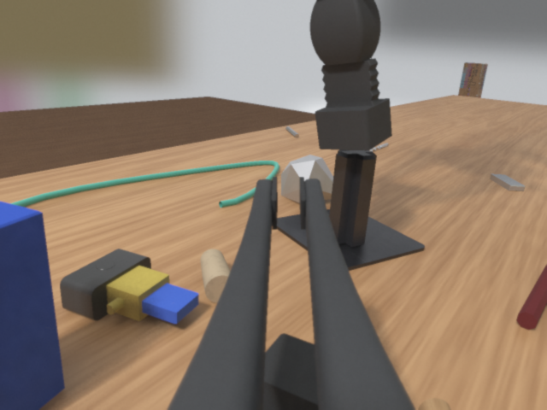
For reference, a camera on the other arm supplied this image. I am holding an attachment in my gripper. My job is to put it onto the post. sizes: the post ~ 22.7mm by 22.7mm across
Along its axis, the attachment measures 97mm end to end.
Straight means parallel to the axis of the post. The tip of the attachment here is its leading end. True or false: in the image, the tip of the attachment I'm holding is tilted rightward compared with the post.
True
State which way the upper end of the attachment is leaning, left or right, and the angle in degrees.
Left, 12 degrees
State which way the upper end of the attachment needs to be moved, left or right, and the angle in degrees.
Right, 12 degrees
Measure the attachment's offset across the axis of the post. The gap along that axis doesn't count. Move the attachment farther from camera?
Yes
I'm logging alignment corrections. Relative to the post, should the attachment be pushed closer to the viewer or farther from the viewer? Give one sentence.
It should be pushed farther from the viewer.
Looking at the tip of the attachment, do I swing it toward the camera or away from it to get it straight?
Toward
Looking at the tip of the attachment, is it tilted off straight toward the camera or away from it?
Away
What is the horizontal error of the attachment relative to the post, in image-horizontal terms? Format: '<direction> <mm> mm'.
left 1 mm
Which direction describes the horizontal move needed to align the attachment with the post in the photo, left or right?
Right
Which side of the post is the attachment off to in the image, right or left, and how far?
Left, 1 mm
